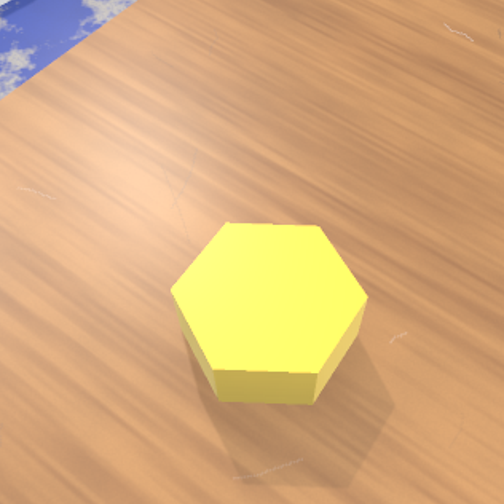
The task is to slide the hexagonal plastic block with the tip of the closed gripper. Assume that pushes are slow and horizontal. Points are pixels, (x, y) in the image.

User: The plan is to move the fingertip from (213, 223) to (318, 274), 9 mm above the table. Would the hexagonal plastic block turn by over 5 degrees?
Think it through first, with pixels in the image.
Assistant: In the image, it goes mostly right.
The center of mass is at (269, 313). Projected to the push's height, it's at (269, 318).
The push's line passes above the center of mass.
Pushing right, above the center of mass, turns it clockwise.
Answer: Yes
